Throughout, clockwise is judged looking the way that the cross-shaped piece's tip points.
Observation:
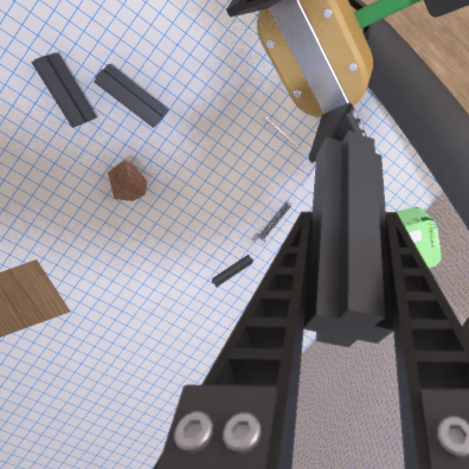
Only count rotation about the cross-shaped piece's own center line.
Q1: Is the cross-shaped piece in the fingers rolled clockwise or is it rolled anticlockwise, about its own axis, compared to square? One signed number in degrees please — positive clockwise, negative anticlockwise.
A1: 24
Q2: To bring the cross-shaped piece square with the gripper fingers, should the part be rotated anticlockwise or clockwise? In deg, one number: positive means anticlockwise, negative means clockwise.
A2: 24
